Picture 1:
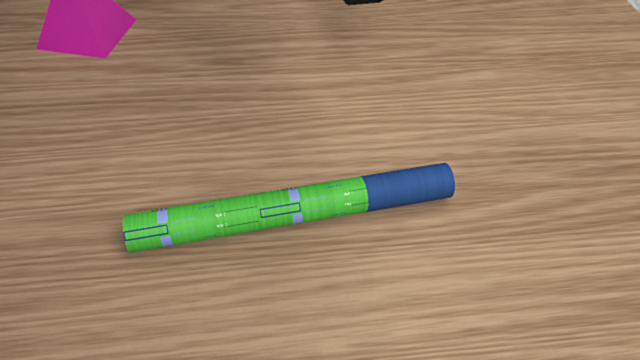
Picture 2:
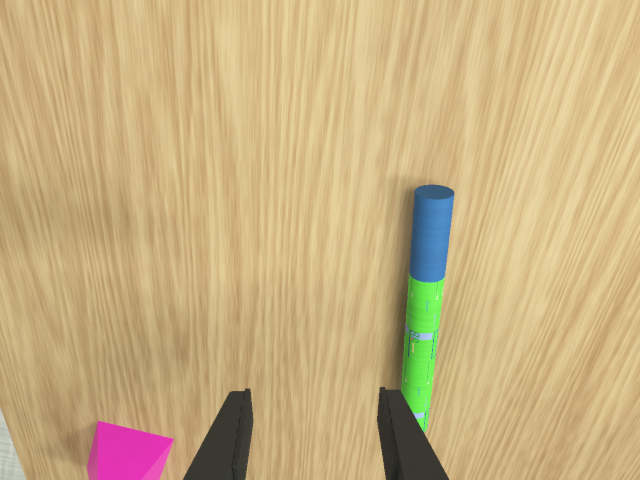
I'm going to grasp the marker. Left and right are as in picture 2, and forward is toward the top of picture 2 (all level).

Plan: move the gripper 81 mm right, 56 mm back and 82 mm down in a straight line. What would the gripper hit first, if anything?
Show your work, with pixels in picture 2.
Path of the gripper's tip: [315, 403] to [468, 354]
Height above the table: 84 mm to 2 mm
After 109 mm, a finger hits the marker at [415, 349].
Answer: The marker
